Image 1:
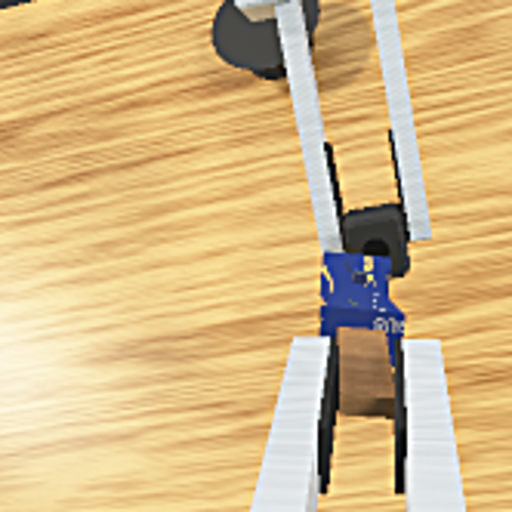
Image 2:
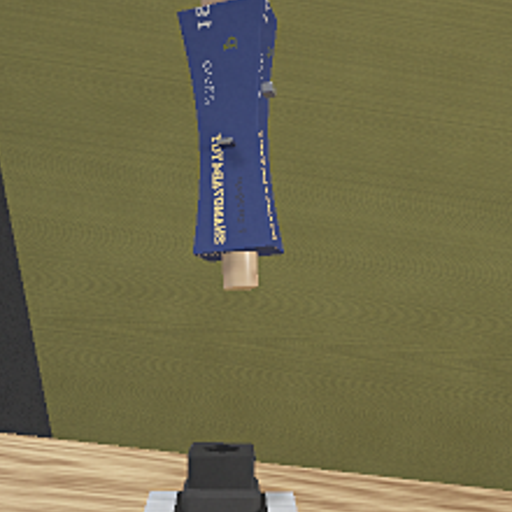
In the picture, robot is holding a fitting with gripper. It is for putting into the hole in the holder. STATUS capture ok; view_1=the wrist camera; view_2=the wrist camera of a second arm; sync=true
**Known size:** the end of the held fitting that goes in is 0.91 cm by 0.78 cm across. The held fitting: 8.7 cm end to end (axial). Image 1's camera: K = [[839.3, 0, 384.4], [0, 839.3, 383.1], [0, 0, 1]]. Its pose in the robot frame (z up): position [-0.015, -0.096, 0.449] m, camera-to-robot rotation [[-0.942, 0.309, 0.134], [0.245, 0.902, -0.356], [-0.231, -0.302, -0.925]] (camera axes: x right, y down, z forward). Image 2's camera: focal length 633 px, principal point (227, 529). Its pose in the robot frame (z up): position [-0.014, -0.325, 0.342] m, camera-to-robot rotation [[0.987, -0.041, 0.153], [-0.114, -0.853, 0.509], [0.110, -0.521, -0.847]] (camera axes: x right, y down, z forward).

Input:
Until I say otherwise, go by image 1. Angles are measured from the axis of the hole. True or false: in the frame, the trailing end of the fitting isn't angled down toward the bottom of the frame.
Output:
False
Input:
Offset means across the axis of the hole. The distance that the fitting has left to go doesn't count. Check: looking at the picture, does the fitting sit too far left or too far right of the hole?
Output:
Too far left
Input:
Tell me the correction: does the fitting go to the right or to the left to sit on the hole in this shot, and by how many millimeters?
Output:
To the right, 5 millimeters
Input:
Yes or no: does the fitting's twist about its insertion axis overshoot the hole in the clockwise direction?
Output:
Yes
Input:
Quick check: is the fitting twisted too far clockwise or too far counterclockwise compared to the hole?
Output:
clockwise
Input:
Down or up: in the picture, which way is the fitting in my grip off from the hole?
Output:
up
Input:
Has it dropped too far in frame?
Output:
No
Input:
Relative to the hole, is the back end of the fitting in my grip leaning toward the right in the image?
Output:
Yes
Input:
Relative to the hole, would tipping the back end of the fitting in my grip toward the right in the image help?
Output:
No
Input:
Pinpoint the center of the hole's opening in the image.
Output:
(376, 252)
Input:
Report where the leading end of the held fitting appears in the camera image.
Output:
(354, 270)
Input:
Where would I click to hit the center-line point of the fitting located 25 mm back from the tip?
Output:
(357, 298)
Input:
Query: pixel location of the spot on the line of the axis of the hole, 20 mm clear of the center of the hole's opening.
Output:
(374, 267)
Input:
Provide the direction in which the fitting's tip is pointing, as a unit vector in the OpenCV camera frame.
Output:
[-0.06, -0.40, 0.91]
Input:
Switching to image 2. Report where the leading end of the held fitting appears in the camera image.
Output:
(240, 287)
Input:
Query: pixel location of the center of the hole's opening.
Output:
(221, 448)
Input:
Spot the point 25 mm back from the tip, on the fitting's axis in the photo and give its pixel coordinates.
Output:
(235, 164)
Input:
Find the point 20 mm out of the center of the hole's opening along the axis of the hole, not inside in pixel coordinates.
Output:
(222, 366)
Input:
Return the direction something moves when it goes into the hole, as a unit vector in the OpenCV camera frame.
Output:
[-0.01, 0.95, 0.30]
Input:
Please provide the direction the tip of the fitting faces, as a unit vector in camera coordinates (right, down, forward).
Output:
[0.05, 0.97, 0.25]
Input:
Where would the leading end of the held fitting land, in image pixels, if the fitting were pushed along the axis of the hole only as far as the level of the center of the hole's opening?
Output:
(238, 452)
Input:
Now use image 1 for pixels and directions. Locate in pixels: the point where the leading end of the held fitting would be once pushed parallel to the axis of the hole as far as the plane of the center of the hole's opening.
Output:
(360, 241)
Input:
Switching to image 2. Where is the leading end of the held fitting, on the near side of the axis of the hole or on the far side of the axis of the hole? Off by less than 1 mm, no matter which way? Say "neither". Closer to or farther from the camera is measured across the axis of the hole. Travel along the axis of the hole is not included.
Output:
near side
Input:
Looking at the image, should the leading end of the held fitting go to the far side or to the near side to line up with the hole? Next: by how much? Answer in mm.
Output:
4 mm to the far side
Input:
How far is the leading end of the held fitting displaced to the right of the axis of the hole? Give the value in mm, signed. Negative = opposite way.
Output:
4
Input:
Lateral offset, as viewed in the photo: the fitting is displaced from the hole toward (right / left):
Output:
Right
